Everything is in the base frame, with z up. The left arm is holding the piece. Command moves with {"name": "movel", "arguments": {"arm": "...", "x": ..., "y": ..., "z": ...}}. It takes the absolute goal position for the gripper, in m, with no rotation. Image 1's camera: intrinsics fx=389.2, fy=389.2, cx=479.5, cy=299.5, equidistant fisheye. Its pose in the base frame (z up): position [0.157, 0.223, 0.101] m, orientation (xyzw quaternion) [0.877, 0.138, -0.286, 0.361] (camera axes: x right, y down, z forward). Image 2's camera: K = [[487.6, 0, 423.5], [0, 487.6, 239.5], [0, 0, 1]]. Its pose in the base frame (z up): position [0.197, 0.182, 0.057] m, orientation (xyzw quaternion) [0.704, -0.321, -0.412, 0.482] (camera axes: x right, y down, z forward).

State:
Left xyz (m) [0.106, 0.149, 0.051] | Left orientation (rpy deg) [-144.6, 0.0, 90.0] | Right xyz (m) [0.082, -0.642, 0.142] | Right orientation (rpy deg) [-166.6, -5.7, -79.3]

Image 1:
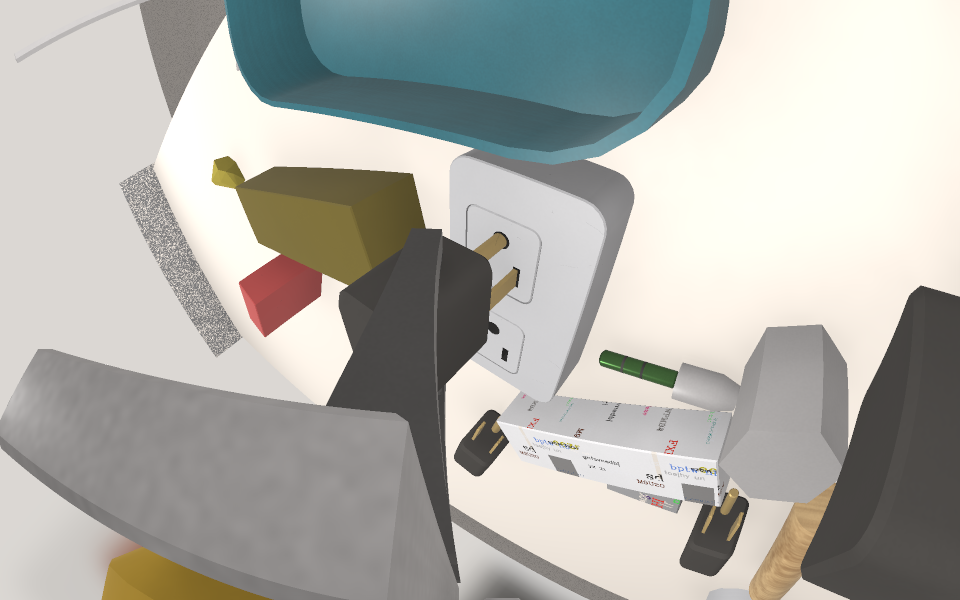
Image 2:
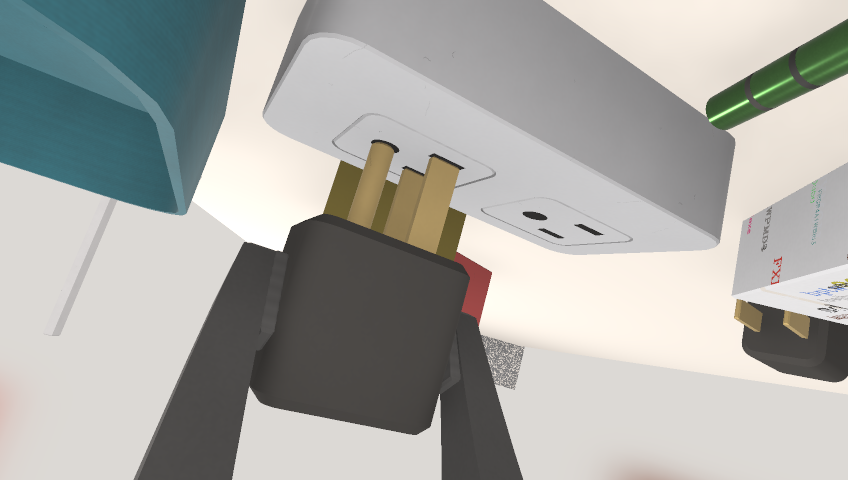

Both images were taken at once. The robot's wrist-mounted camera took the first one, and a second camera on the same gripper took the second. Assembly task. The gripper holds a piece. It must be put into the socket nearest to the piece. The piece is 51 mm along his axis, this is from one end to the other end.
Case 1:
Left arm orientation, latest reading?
[-144.6, 0.0, 90.0]
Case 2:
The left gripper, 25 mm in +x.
{"name": "movel", "arguments": {"arm": "left", "x": 0.131, "y": 0.149, "z": 0.051}}
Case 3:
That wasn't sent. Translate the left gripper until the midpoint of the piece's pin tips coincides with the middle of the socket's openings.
{"name": "movel", "arguments": {"arm": "left", "x": 0.106, "y": 0.149, "z": 0.051}}
